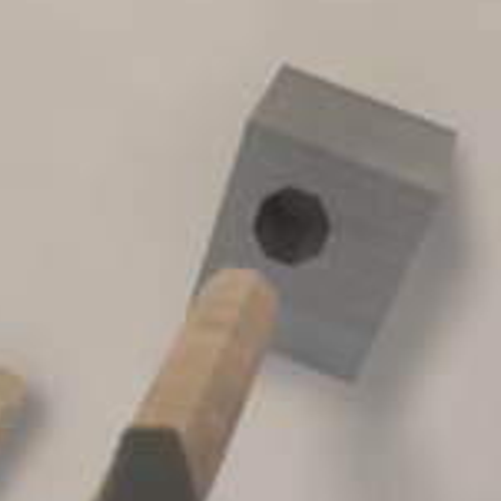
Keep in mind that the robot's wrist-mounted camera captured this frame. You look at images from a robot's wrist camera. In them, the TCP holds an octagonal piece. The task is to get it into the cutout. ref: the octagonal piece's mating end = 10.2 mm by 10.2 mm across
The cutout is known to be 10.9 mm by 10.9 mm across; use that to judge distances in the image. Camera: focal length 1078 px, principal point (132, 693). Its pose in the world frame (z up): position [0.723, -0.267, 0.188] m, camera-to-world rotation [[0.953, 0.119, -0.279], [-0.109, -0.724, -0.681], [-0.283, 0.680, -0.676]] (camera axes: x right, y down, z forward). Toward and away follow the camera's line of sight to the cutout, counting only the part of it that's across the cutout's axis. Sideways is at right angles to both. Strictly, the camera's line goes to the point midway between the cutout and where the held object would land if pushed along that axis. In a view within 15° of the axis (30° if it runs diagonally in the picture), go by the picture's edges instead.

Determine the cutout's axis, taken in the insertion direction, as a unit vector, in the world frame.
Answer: [0.00, 0.00, -1.00]
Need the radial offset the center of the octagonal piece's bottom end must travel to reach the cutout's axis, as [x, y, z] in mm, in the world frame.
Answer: [1.8, -0.2, 0.0]
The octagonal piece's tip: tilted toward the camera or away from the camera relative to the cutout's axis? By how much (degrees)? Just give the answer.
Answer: Toward, 1°
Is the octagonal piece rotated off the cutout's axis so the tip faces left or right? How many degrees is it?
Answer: Left, 1°
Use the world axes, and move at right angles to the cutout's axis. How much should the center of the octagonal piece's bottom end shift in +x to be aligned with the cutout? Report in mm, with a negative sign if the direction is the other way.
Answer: +1.8
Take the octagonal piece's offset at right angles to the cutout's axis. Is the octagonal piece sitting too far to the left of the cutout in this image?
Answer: Yes
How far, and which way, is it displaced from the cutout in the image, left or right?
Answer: 1.7 mm left
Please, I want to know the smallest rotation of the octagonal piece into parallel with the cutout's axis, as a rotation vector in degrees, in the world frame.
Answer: [-1, 0, 0]
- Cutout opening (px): (291, 227)
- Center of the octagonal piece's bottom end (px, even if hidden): (240, 304)
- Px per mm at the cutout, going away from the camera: 6.8
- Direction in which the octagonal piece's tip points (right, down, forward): [0.27, -0.70, 0.66]
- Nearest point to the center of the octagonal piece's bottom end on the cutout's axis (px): (253, 306)
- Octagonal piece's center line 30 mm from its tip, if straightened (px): (182, 421)
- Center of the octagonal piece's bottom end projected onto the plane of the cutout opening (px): (279, 225)
